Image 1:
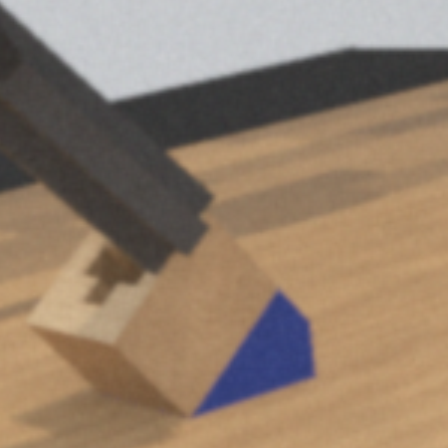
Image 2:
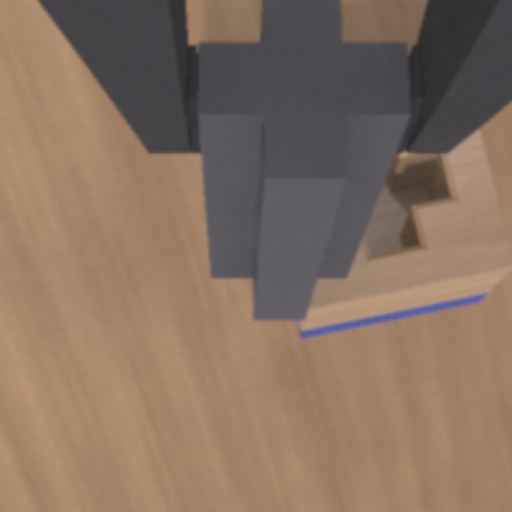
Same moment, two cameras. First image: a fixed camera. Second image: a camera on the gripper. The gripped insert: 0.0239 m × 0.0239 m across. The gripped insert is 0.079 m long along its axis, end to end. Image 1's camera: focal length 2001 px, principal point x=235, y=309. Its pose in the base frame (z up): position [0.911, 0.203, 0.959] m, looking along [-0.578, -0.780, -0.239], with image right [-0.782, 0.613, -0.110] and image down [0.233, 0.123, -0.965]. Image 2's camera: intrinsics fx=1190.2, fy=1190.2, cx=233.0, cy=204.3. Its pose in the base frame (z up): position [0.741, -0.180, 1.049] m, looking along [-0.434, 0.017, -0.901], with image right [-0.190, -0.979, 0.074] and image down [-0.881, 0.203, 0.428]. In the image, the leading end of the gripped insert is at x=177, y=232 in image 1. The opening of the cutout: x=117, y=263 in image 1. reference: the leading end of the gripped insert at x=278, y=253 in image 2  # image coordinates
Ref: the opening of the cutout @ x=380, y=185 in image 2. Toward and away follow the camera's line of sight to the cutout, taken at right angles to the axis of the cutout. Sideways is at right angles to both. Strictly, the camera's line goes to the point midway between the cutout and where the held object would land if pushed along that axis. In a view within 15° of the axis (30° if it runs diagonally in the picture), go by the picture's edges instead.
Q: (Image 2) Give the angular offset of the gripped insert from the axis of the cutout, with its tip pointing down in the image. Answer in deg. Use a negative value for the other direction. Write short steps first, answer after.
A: Tip at x=278, y=253
50 mm back along its center line: x=291, y=160
If it were straight, that would be at x=269, y=187
The difference has a component of 26.5 px up in the image
At about 7.13 px/mm, that's 26.5 / 7.13 = 3.7 mm
Its rear end leans asin(3.7 / 50) = 4° that way, so its tip points down in the image
Answer: 4
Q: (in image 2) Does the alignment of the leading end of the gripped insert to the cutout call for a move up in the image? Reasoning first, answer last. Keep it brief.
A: Tip at x=278, y=253, cutout at x=380, y=185
Gap along the axis ≈ 4.2 mm
Pushed straight in, it lands at x=279, y=257
Its miss has a component of 71.3 px down in the image
Scale that way ≈ 5.41 px/mm
Offset = 71.3 / 5.41 = 13.2 mm
Answer: Yes
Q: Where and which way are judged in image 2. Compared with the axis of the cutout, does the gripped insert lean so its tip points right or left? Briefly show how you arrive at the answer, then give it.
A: Tip at x=278, y=253
50 mm back along its center line: x=291, y=160
If it were straight, that would be at x=269, y=187
The difference has a component of 22.9 px right
At about 7.35 px/mm, that's 22.9 / 7.35 = 3.1 mm
Its rear end leans asin(3.1 / 50) = 4° that way, so its tip points left
Answer: Left
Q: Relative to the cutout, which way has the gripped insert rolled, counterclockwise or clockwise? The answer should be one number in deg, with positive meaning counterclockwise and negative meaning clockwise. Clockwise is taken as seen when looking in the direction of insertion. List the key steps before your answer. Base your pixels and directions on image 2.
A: Across its tip, its midline runs from x=210, y=253 to x=346, y=253
Matched to the cutout, that would run from x=212, y=266 to x=344, y=241
So it's rolled about 11° clockwise
Answer: -11
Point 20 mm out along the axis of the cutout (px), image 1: x=66, y=212
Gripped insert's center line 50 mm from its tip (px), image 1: x=30, y=103
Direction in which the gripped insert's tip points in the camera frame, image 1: [0.65, 0.56, 0.51]
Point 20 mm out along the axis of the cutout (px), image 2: x=387, y=156
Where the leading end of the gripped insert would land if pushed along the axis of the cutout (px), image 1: x=187, y=242
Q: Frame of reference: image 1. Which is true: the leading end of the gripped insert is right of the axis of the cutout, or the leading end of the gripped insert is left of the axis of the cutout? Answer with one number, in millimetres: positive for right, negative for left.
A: 15.9
